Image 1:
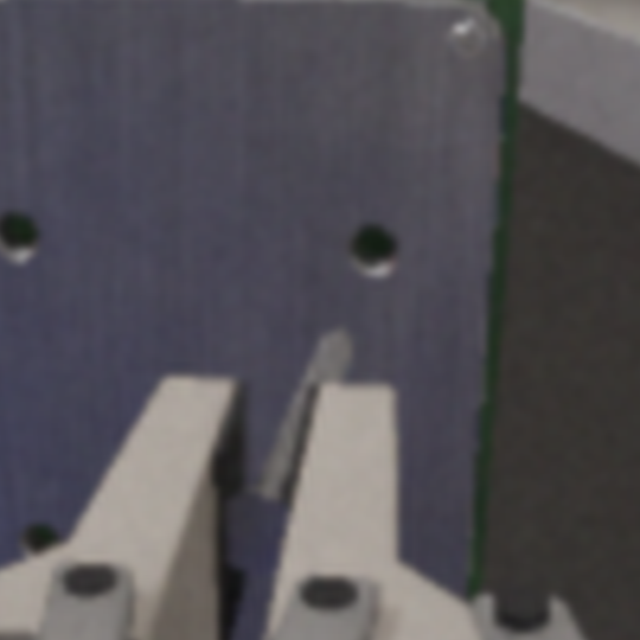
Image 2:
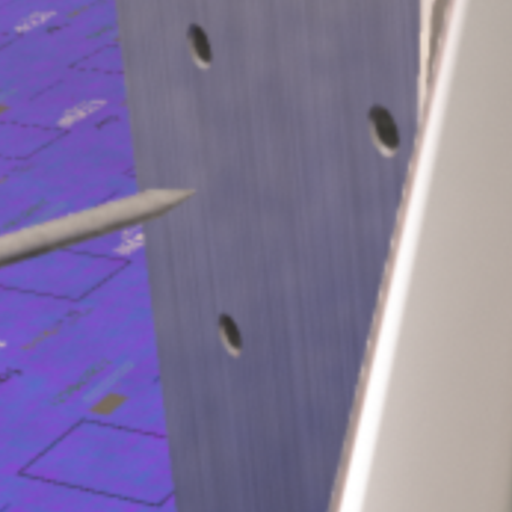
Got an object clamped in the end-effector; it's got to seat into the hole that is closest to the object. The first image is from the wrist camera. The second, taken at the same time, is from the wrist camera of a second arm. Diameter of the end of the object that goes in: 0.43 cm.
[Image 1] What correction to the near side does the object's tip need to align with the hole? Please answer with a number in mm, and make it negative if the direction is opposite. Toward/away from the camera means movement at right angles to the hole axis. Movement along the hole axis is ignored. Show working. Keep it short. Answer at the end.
Image 1: leading end at (344, 330), hole at (373, 249)
Image 2: leading end at (193, 191), hole at (383, 130)
Let g be the gap along the axis, d the offset away from image 1's camera, and s the offset to the right in image 1
s ≈ -0.4 mm
In image 1 it looks 11.4 mm out along the axis: 0.34 g + 0.94 d = 11.4
In image 2 it looks 29.2 mm out along the axis: 0.86 g + 0.33 d - 0.39 s = 29.2
Solving: g = 33.8 mm, d = -0.1 mm
Final answer: -0.1
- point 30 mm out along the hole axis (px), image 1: (350, 320)
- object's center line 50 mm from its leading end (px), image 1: (267, 511)
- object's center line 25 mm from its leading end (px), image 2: (35, 241)
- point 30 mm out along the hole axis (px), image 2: (217, 185)
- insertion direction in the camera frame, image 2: [0.80, -0.22, 0.55]
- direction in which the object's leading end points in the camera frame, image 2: [0.83, -0.22, 0.52]
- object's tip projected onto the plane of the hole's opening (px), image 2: (381, 129)
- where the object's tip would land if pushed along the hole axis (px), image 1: (370, 248)
